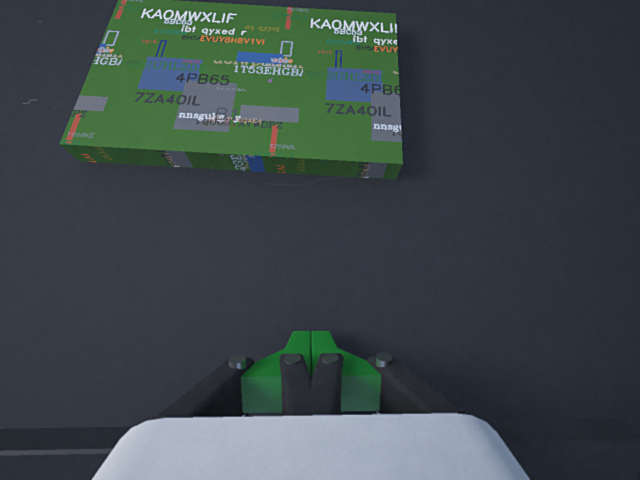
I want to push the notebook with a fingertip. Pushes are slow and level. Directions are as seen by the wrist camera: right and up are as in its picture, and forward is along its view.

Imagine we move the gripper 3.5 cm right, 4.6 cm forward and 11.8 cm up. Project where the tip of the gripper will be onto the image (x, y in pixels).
[385, 71]

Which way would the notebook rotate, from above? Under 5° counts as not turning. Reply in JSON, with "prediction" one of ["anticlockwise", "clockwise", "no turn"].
{"prediction": "anticlockwise"}

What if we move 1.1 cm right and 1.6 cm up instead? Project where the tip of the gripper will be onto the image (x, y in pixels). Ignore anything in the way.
[343, 299]

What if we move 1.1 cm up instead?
[311, 313]

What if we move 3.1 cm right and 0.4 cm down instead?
[400, 358]
